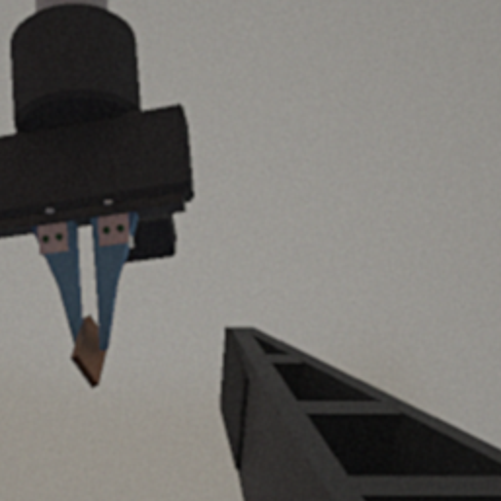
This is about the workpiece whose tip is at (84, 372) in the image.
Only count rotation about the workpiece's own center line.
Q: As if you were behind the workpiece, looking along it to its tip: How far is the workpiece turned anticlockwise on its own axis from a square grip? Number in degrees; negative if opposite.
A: -21.2

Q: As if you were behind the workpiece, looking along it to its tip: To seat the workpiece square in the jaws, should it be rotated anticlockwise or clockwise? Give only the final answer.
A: Anticlockwise

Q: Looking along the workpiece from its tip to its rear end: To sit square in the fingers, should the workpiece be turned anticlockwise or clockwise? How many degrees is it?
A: Clockwise, 21.2 deg

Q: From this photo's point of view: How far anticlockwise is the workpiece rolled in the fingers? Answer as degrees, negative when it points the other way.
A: +21.2
